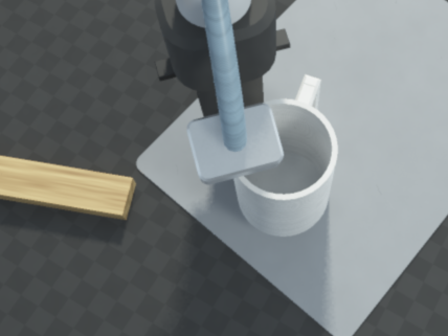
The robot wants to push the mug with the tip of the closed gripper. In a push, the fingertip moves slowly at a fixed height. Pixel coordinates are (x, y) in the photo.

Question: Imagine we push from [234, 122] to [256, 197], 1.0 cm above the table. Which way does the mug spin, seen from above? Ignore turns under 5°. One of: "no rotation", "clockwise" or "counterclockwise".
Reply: counterclockwise
